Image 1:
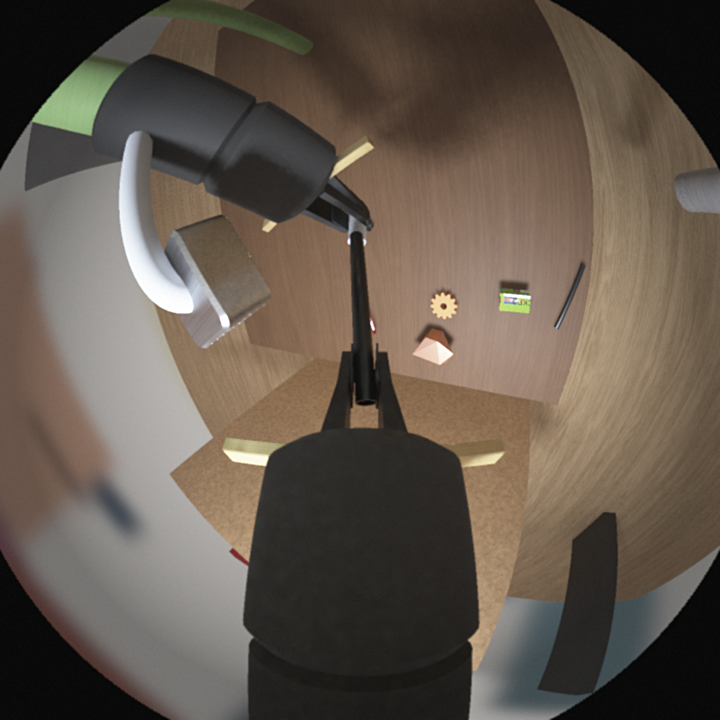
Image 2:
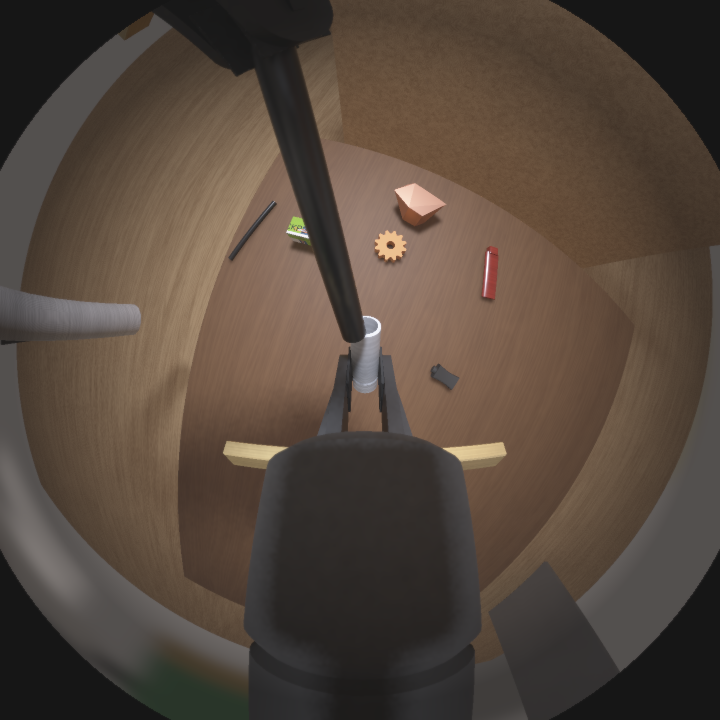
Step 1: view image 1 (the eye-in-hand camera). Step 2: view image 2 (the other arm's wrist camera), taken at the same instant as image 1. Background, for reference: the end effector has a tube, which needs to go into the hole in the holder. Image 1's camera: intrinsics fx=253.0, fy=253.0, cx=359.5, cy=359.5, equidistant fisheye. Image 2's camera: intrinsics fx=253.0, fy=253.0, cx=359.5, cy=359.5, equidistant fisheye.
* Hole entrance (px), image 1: (357, 242)
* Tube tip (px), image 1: (356, 236)
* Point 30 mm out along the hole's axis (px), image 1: (356, 274)
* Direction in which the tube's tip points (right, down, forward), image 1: [-0.04, -0.89, 0.46]
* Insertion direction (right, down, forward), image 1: [0.01, -0.95, 0.30]
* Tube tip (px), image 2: (354, 333)
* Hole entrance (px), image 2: (365, 325)
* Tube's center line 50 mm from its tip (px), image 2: (318, 209)
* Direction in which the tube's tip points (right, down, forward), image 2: [0.17, 0.57, 0.81]
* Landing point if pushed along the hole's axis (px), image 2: (354, 335)
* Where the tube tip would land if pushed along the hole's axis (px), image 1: (356, 235)
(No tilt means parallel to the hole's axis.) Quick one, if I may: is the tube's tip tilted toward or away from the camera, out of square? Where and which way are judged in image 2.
Away
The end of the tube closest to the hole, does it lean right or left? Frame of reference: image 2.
It leans right.
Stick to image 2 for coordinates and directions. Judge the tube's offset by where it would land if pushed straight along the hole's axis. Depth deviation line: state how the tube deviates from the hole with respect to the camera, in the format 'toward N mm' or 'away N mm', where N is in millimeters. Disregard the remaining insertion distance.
toward 5.6 mm
